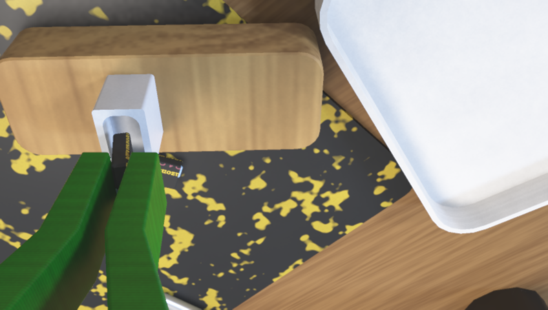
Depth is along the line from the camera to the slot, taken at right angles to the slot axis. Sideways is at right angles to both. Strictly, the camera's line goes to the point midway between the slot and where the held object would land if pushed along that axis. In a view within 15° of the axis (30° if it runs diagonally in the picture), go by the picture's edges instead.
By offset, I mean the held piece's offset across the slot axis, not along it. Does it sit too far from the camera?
Yes.

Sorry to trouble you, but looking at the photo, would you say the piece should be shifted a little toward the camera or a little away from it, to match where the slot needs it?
toward

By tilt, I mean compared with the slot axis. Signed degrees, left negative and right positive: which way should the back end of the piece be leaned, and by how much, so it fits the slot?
-7°

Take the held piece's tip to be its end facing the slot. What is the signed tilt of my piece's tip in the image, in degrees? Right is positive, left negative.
-7°

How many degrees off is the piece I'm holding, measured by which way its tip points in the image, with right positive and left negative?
-7°

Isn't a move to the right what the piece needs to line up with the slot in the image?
No

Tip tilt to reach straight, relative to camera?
12° toward the camera.

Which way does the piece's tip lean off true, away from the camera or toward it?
Away
